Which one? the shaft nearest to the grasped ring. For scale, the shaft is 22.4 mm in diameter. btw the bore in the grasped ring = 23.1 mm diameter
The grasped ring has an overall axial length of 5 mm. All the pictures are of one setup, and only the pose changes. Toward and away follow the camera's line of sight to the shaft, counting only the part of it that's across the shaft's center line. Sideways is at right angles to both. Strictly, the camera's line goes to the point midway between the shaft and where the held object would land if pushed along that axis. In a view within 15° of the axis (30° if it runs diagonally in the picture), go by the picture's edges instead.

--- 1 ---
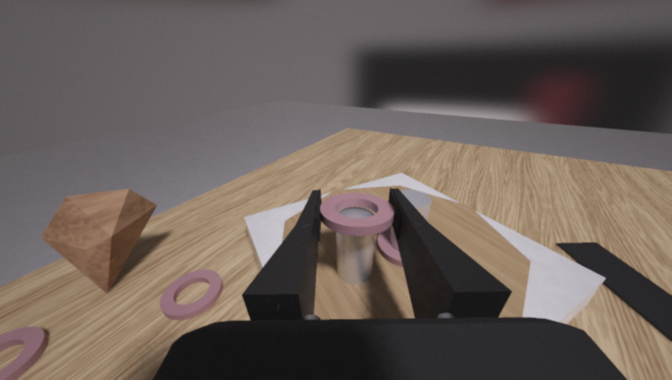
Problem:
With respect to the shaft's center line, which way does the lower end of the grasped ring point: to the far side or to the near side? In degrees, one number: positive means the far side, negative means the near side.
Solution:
-6

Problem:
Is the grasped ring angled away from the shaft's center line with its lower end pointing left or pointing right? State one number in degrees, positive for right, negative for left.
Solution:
-1

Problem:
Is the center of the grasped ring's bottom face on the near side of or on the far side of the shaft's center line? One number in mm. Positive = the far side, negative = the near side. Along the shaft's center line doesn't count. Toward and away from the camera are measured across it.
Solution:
-3.0
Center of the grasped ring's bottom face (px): [356, 216]

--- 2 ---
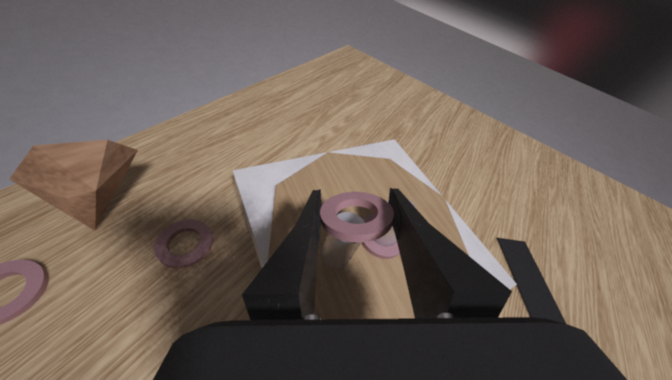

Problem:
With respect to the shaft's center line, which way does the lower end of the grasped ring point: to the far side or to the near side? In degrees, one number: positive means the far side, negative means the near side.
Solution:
-14

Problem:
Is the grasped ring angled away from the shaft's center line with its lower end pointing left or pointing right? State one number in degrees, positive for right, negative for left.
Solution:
20

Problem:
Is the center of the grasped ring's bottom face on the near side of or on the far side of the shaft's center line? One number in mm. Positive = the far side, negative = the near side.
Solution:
-4.9
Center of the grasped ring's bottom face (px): [356, 218]

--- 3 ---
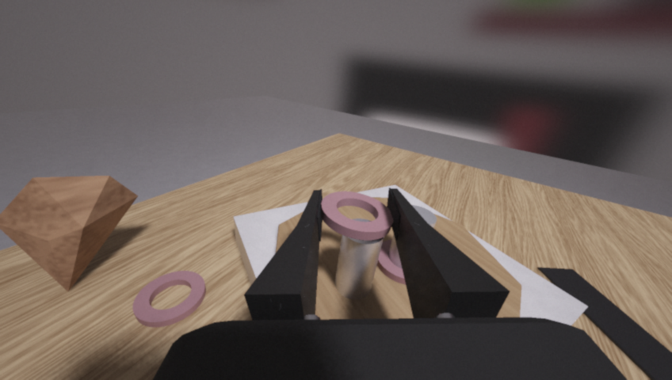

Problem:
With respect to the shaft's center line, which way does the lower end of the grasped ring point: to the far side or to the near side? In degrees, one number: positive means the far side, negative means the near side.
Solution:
-1

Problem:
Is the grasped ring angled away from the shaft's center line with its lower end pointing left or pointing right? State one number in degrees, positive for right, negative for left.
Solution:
-5

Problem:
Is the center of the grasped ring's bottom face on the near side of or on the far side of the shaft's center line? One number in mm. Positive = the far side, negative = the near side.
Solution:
3.7
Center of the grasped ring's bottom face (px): [355, 217]
